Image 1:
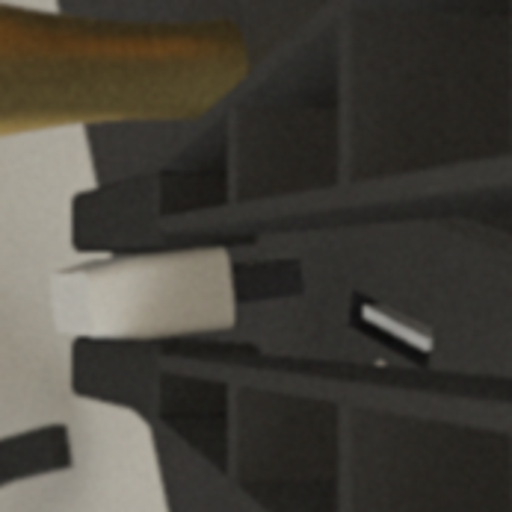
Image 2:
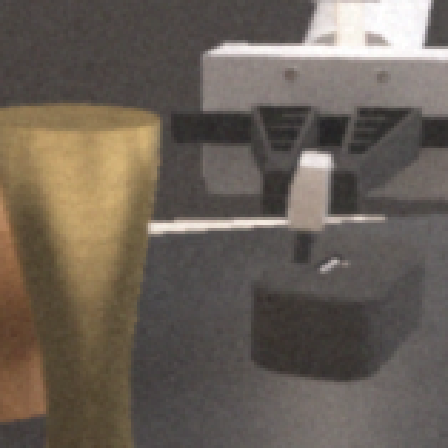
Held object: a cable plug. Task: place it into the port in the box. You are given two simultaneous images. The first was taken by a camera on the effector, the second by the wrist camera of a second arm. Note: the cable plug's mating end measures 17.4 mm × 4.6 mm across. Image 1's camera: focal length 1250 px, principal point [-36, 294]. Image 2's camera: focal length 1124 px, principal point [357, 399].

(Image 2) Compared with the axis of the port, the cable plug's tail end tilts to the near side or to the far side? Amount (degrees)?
Near side, 2°
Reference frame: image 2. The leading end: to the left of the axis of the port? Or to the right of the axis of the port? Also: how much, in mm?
Left, 7.6 mm
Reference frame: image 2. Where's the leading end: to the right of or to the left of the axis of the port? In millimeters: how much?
Left, 7.6 mm
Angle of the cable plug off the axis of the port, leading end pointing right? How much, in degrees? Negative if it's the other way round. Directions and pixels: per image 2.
-5
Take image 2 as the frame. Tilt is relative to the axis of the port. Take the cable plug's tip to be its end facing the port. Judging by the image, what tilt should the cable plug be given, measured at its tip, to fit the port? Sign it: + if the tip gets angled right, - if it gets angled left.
5°
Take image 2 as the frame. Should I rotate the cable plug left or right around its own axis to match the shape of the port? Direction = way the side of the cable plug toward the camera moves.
Left
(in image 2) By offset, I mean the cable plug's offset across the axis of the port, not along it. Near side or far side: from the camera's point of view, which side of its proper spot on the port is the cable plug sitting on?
Near side
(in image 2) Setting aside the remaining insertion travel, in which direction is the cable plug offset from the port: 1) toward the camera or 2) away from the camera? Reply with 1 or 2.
1
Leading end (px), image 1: [272, 277]
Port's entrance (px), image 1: [387, 327]
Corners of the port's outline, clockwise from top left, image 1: [352, 288], [432, 329], [427, 371], [348, 325]
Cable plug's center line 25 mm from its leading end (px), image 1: [89, 301]
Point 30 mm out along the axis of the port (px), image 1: [150, 338]
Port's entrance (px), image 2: [329, 262]
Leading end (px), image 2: [303, 254]
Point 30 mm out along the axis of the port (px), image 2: [333, 164]
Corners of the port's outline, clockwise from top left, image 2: [311, 268], [331, 254], [346, 256], [327, 271]
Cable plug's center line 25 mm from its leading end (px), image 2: [314, 169]
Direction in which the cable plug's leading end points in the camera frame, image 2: [-0.14, 0.90, 0.41]
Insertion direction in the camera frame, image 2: [-0.05, 0.92, 0.38]
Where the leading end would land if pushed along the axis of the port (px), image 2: [303, 276]
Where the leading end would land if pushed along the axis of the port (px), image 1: [318, 275]
